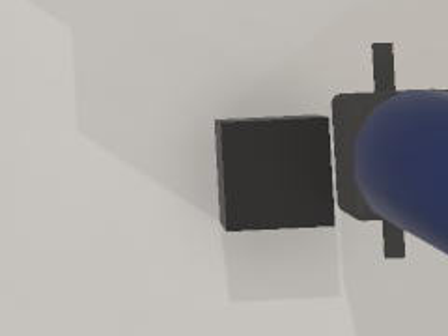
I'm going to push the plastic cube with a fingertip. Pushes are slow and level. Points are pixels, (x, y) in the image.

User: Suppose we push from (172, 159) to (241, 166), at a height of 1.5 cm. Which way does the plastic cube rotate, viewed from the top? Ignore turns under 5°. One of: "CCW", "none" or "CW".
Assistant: none
